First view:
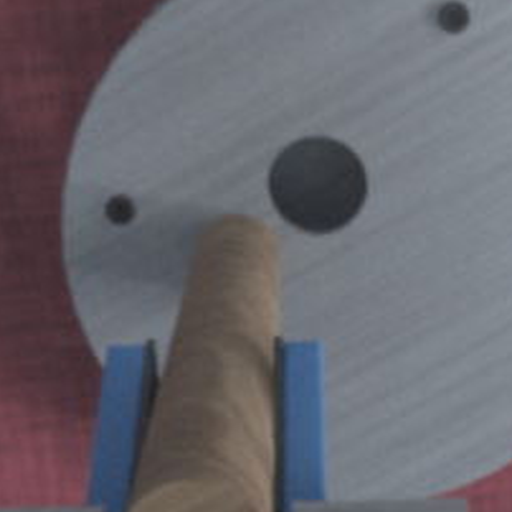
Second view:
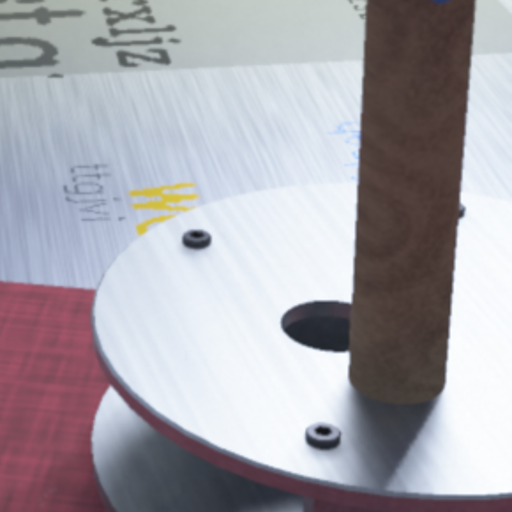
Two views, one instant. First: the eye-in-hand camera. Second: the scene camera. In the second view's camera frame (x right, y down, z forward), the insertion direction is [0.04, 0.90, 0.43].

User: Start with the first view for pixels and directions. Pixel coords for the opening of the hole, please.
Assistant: (317, 186)

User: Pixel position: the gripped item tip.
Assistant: (237, 256)

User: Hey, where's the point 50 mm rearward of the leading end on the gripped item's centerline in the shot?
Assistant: (218, 385)

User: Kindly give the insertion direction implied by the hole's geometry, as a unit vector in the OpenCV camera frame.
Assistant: [-0.01, -0.32, 0.95]

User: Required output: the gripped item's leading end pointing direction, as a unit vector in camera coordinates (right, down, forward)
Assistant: [-0.02, -0.30, 0.95]

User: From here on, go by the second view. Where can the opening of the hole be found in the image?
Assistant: (332, 325)

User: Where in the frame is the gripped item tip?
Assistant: (396, 378)

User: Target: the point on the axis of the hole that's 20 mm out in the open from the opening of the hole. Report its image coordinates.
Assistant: (342, 182)

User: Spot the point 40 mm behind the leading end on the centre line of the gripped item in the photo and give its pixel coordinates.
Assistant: (416, 63)

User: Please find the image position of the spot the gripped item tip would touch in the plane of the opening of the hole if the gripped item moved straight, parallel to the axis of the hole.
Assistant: (396, 380)

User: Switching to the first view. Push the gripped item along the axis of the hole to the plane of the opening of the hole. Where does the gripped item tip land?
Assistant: (237, 255)

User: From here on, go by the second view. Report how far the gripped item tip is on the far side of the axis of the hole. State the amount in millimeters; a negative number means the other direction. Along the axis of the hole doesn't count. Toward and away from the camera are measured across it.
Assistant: -11.3

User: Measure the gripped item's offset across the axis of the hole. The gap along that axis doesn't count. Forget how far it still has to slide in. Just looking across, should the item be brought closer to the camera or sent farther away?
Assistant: farther away

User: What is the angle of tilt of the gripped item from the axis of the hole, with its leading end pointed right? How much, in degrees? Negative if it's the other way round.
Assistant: +1

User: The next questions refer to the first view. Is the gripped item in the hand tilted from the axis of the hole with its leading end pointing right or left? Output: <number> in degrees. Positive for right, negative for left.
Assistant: 0

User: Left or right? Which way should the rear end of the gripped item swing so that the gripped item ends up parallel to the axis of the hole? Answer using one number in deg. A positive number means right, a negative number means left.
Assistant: 0
